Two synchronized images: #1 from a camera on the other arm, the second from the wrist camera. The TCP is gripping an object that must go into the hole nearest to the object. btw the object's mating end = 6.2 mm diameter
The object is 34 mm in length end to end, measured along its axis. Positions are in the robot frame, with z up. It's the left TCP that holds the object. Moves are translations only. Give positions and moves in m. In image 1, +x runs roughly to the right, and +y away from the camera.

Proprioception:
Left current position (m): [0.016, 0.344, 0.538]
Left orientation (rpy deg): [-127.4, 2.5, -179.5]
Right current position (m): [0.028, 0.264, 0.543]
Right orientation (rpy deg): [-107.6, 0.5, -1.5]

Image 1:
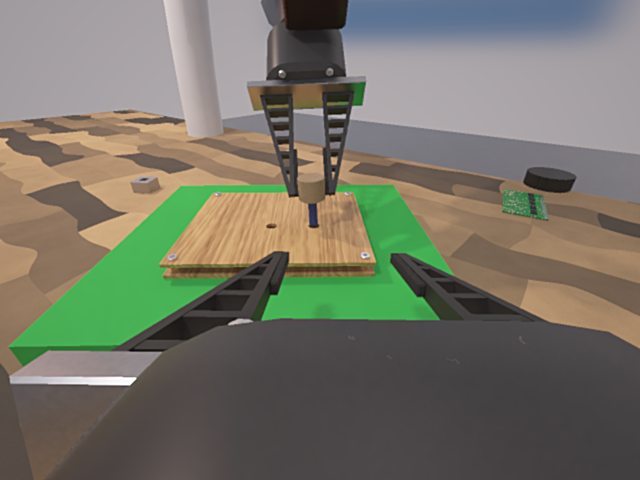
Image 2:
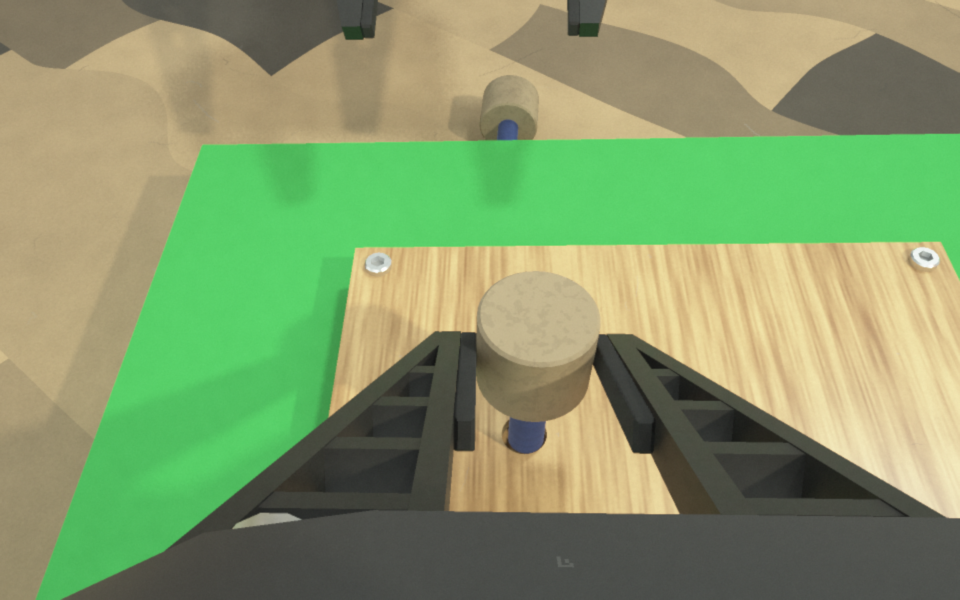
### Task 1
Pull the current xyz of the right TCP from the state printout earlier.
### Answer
[0.028, 0.264, 0.543]
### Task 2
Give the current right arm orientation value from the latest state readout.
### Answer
[-107.6, 0.5, -1.5]
